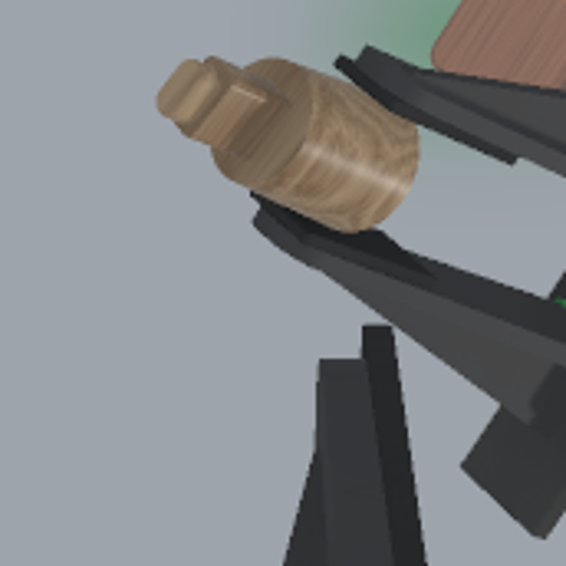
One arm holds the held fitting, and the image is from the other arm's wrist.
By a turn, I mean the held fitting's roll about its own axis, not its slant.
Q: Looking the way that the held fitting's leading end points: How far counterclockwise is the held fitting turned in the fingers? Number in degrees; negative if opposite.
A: +6.5
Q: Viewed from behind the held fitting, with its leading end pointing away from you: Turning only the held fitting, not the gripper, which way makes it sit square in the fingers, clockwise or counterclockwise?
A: clockwise
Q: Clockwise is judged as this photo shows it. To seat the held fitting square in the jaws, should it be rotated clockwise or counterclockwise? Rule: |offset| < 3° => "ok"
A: counterclockwise
